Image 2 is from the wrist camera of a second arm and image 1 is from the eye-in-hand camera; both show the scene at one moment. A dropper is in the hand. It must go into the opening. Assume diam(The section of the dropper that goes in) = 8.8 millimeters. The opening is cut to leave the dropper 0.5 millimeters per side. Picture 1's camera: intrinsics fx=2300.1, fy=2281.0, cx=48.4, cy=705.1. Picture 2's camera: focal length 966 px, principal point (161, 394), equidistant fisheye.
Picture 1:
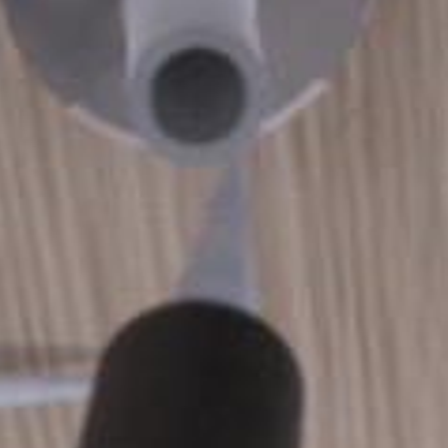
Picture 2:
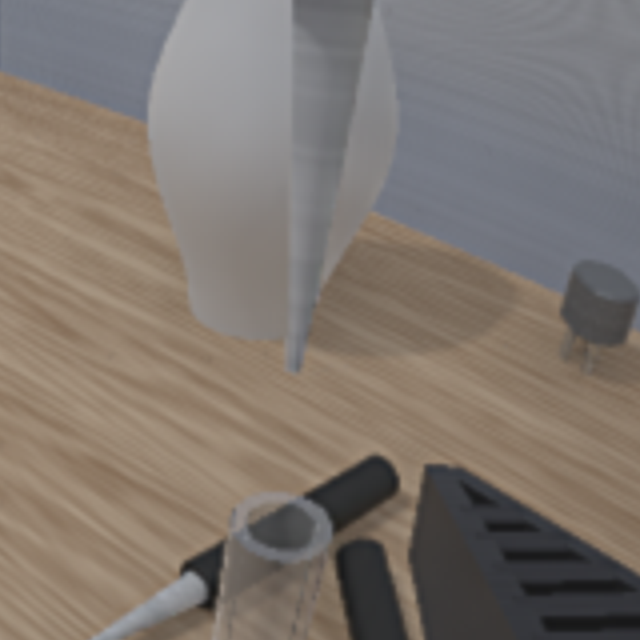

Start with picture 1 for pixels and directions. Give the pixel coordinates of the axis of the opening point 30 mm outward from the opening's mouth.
(204, 174)
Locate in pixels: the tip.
(234, 164)
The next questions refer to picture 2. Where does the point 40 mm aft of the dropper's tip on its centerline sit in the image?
(330, 25)
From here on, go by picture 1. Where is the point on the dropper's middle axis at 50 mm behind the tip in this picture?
(193, 425)
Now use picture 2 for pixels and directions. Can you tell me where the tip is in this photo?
(293, 370)
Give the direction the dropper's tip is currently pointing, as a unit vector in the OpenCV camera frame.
[-0.06, 0.90, 0.44]
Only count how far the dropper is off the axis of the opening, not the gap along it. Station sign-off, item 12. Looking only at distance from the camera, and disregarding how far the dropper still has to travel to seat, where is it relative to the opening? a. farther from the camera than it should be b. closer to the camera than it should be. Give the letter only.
b
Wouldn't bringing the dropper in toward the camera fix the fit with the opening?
No
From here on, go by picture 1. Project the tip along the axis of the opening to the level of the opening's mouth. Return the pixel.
(224, 98)
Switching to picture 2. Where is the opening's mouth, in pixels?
(281, 525)
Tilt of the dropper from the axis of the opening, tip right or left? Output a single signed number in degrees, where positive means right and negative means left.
+2.0
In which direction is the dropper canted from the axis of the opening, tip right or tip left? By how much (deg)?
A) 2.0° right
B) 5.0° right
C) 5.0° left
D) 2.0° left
A
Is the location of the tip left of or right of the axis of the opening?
left
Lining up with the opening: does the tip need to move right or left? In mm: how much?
right, 2 mm
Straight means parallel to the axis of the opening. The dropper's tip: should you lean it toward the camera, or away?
away
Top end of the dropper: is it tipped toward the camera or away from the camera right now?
away
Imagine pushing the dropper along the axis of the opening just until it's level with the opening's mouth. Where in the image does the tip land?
(266, 532)
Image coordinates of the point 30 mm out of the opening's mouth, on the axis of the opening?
(315, 335)
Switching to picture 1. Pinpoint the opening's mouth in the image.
(197, 96)
